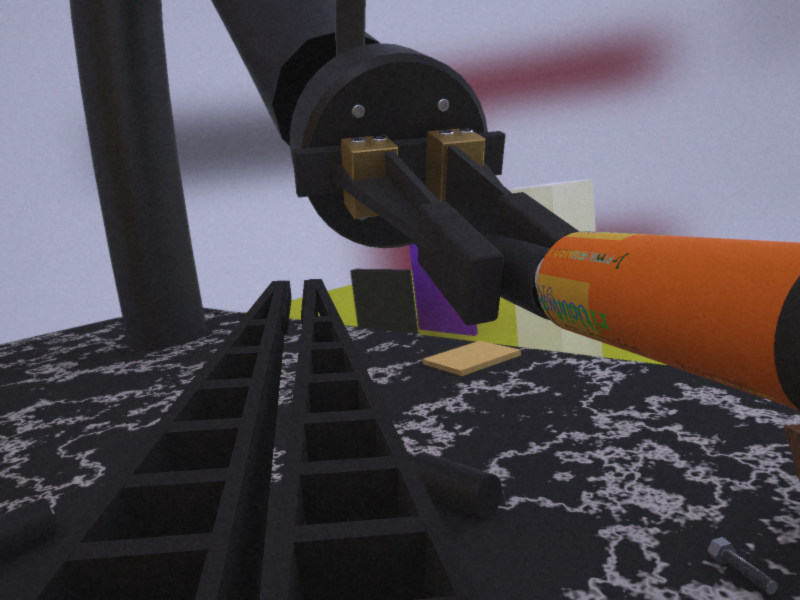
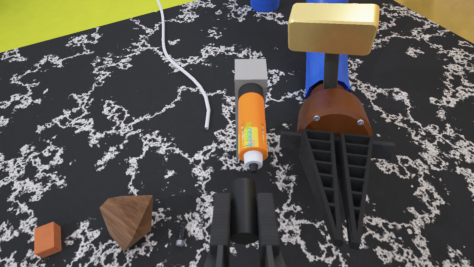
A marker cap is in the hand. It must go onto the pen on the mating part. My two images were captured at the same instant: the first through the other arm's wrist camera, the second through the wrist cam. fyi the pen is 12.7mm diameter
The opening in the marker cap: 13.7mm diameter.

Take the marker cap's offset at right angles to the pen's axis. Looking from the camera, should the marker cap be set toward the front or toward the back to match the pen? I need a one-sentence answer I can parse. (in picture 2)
It should be set toward the front.
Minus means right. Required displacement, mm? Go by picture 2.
-7 mm
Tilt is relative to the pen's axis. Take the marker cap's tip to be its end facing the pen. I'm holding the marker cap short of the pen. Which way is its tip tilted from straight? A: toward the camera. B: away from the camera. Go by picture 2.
B
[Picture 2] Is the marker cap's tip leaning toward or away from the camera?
It's leaning away from the camera.
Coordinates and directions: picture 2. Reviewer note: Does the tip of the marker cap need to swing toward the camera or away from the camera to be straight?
The tip needs to swing 5° toward the camera.
